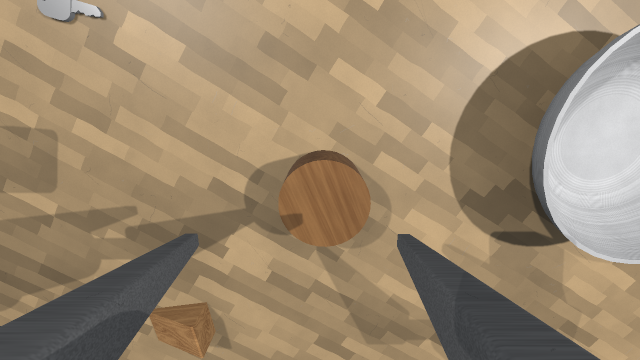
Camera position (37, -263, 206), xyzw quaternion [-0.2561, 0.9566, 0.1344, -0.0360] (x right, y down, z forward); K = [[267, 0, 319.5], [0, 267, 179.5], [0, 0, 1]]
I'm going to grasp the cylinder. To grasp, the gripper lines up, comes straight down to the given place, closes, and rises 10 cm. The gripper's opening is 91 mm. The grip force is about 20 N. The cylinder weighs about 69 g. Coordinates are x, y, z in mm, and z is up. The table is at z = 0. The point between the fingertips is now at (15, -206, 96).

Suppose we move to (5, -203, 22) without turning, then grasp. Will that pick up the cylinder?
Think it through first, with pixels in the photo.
Open fingertips: (254, 199) and (379, 199)
Their height above the table: 22 mm
Way in: clear.
The fingers overlap it by 16 mm from their tips.
Width at the pads: 61 mm
Once gripped, the pads press on it head-on.
Weight: about 69 g
Center of mass: (324, 196), 2 mm horizontally from the middle of where it's gripped
The pads can hold that.
Answer: Yes
